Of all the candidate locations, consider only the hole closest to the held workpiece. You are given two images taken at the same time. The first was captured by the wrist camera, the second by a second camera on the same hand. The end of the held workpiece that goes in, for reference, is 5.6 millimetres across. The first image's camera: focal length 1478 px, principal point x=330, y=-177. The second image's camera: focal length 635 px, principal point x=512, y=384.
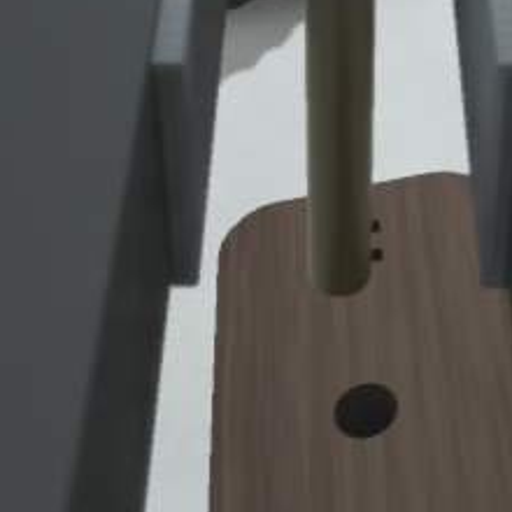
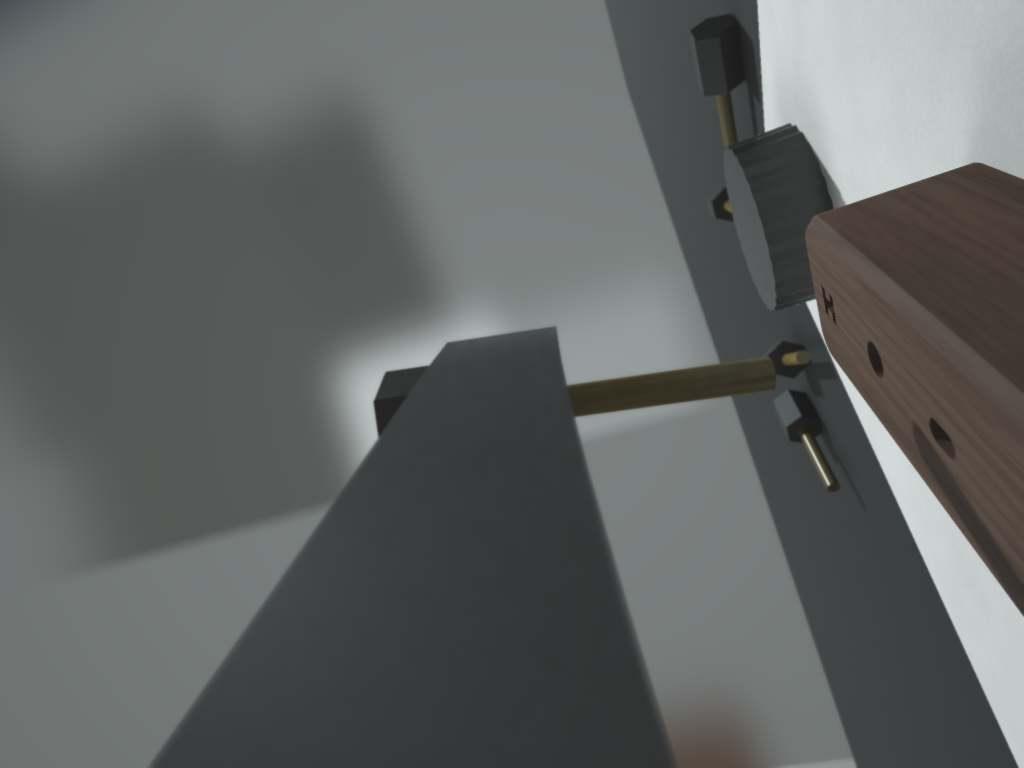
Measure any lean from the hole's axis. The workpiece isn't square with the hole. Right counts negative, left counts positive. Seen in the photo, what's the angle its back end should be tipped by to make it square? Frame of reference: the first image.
11°
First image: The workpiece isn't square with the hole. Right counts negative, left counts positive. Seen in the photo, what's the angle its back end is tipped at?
-11°
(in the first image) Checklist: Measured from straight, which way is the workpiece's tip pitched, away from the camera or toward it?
The tip is pitched 6° away from the camera.
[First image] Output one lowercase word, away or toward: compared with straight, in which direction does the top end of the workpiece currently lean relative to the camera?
toward
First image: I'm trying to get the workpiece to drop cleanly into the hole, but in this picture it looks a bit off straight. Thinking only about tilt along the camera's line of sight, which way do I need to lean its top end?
Away from the camera
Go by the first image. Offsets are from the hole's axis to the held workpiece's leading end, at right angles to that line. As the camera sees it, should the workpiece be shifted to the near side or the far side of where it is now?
the near side
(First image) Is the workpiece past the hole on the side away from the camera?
Yes
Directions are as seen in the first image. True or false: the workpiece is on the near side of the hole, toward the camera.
False
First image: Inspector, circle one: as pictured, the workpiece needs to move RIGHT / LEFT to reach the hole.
Left
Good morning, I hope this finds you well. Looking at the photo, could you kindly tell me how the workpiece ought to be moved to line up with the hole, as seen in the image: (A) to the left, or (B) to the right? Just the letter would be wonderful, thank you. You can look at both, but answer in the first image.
A
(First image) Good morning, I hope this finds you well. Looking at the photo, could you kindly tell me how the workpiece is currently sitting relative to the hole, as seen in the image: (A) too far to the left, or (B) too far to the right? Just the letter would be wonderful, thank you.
B
